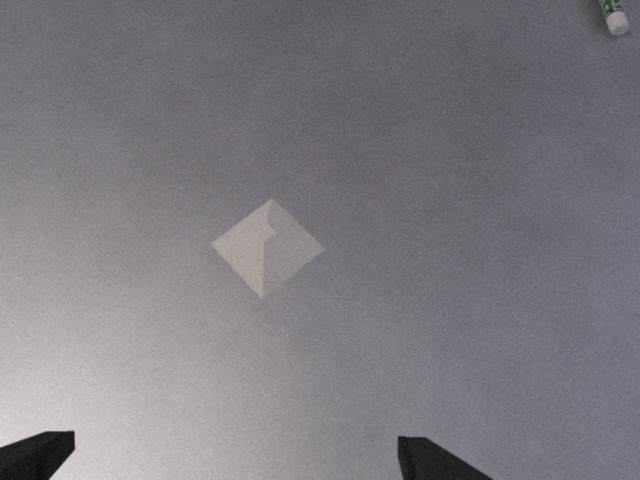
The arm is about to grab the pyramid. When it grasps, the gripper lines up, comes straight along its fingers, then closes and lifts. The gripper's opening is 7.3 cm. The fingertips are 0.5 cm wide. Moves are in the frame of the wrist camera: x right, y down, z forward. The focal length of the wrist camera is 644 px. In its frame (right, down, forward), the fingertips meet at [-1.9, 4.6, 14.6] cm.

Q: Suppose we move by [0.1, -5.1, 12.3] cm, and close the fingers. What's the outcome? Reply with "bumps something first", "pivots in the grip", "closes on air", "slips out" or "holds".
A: closes on air

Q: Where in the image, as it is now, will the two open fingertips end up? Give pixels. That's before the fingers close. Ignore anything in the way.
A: [189, 226] and [364, 228]

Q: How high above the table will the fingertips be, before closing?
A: 1.7 cm

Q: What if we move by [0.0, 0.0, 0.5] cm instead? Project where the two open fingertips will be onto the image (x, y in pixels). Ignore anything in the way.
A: [84, 432] and [394, 437]

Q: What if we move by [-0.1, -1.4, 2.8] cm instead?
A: [112, 355] and [382, 360]

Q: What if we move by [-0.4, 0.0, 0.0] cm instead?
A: [57, 439] and [379, 445]

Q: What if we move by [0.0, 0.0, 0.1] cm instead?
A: [77, 438] and [396, 443]
